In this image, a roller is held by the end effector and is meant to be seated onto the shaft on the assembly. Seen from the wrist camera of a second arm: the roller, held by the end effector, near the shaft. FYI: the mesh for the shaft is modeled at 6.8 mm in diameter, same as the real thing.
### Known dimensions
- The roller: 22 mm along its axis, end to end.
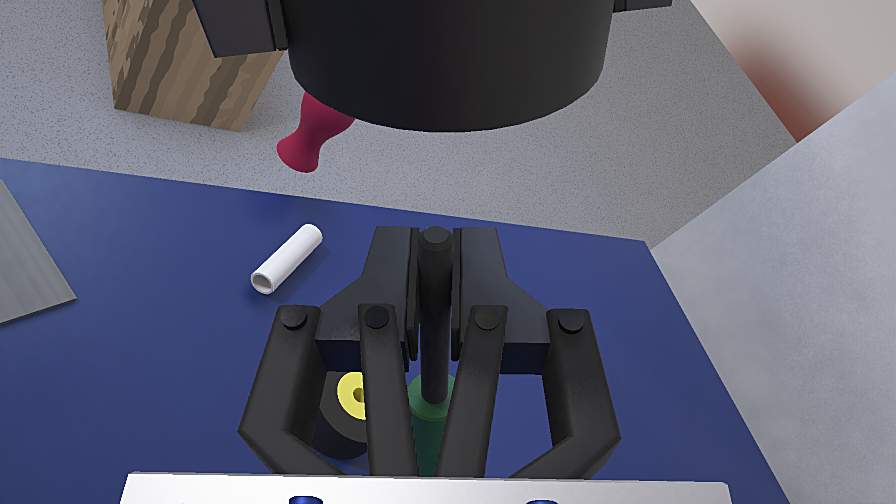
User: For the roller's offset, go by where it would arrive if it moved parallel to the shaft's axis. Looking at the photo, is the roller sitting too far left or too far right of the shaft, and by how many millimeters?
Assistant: Too far right, 1.3 mm
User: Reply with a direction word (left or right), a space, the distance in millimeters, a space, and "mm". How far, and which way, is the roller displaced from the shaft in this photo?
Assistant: right 1.3 mm
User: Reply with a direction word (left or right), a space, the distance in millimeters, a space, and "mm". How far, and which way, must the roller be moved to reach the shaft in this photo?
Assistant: left 1.3 mm
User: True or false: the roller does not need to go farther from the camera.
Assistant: False
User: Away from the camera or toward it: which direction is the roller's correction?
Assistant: Away from the camera.
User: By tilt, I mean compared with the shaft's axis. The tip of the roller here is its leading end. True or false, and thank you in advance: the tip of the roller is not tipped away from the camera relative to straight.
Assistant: True
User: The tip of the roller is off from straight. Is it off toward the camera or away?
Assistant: toward
